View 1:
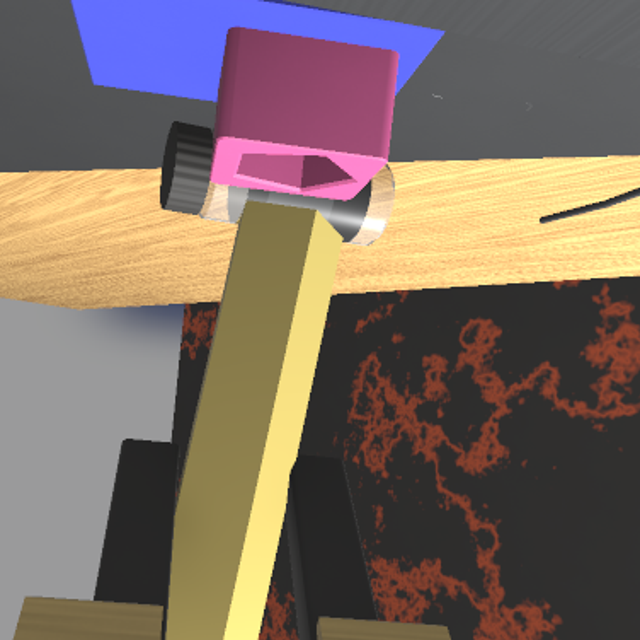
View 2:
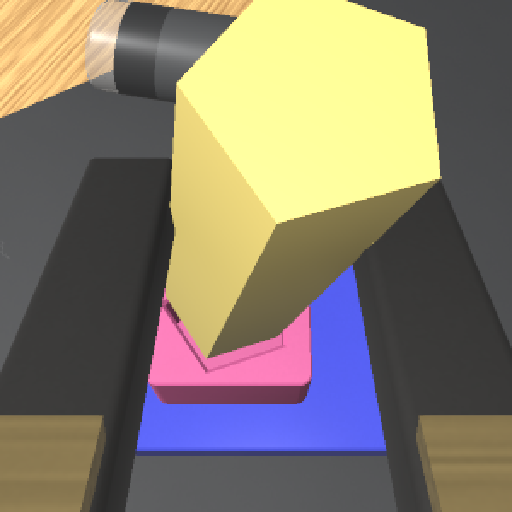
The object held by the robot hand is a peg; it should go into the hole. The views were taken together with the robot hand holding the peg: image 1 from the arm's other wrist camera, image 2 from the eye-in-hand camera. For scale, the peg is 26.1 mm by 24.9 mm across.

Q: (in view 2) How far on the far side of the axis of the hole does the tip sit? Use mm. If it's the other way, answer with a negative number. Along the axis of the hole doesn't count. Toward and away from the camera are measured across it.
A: -2.1
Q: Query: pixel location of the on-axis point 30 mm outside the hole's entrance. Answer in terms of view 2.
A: (225, 261)
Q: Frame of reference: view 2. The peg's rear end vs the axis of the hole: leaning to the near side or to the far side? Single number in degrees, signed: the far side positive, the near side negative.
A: -7
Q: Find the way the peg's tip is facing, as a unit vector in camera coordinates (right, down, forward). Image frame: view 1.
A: [0.21, -0.97, 0.09]
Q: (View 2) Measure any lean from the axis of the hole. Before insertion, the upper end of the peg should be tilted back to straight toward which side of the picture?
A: Left
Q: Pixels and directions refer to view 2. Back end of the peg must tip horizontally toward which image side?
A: Left
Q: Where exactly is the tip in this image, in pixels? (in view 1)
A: (287, 223)
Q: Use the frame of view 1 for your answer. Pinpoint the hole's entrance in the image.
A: (291, 173)
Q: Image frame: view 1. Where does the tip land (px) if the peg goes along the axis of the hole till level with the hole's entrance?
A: (293, 170)
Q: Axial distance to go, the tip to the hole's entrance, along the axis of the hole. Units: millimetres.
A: 12.6 mm
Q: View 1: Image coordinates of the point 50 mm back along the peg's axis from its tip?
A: (242, 429)
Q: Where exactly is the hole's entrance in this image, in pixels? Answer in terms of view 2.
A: (230, 304)
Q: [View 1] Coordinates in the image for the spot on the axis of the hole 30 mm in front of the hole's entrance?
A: (278, 298)
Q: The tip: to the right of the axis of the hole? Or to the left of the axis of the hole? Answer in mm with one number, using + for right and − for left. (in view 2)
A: -0.4
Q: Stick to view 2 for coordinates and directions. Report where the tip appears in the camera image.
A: (227, 297)
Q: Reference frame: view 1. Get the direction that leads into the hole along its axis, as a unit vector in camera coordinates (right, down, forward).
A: [0.10, -0.99, -0.03]
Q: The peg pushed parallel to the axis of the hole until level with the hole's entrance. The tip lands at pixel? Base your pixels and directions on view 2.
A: (229, 313)
